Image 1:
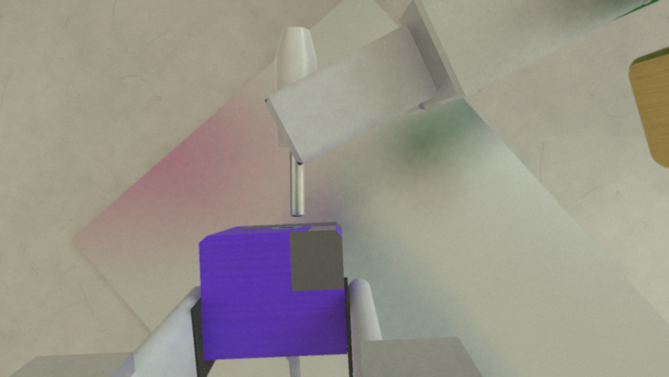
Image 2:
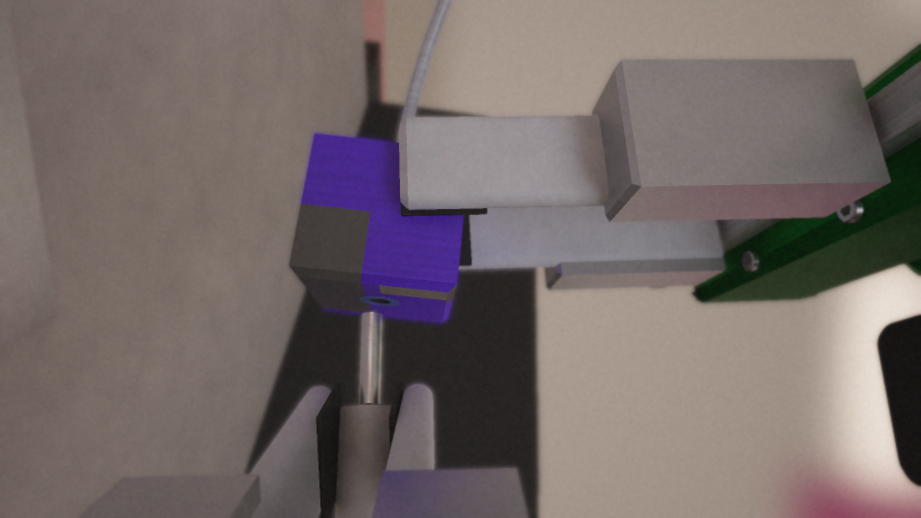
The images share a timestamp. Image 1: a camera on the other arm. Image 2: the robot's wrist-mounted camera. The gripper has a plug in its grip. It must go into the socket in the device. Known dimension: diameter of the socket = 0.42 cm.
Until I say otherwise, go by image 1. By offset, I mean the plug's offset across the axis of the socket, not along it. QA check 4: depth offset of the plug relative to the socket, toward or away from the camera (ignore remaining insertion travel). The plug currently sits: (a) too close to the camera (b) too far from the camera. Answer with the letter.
b

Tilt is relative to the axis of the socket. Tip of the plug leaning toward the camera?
No

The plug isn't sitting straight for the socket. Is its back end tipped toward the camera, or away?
Toward

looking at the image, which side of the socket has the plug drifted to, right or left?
right

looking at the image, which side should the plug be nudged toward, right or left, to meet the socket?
left

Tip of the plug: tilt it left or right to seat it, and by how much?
Right by 2°

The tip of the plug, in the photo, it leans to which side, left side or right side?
left

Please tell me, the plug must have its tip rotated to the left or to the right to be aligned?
To the right.
